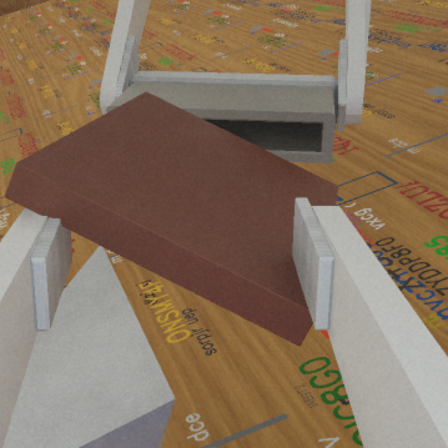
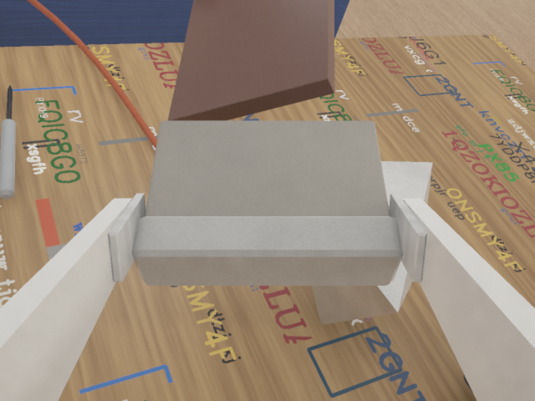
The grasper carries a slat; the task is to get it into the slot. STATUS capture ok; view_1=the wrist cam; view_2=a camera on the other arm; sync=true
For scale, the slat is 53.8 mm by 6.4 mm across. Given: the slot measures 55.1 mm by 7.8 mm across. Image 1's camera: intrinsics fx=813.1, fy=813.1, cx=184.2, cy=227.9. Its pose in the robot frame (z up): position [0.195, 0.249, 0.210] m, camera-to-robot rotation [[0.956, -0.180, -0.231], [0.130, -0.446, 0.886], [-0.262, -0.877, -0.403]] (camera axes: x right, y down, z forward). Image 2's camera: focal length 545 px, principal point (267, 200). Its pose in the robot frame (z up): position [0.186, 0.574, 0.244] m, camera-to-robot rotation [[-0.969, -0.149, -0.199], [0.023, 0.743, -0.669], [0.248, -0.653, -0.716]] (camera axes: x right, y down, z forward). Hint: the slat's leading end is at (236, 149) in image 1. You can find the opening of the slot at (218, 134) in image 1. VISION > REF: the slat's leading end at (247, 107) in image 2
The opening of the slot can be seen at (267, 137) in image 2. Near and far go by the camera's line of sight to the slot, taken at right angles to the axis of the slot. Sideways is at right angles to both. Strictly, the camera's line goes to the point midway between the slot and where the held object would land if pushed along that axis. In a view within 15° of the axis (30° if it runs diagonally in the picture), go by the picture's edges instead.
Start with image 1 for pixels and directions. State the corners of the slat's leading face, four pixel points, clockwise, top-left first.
(146, 91), (338, 185), (326, 207), (136, 114)

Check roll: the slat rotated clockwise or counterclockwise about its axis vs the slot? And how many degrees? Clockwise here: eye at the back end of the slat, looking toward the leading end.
23° clockwise

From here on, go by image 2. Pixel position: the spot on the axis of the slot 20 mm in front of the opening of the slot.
(267, 90)

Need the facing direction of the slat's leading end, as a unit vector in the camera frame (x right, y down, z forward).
[-0.06, 0.83, -0.55]

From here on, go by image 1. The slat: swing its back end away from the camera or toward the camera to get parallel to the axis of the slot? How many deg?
2° away

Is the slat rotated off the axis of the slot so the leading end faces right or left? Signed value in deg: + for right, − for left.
5

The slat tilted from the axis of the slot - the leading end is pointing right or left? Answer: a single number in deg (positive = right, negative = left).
5

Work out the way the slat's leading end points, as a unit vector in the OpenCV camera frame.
[0.22, -0.30, 0.93]

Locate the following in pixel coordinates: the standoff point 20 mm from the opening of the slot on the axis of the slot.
(208, 155)

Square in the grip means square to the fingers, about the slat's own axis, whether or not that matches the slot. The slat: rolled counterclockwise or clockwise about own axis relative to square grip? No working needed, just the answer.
clockwise

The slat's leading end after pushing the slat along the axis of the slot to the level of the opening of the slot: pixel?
(240, 136)

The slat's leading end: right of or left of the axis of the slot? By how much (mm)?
5.9 mm right

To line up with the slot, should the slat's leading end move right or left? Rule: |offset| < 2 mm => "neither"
left

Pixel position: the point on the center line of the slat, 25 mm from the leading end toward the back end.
(218, 172)

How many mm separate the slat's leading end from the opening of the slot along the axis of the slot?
12.7 mm

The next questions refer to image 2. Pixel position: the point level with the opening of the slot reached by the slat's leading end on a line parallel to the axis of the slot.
(246, 138)

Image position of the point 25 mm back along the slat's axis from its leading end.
(253, 52)
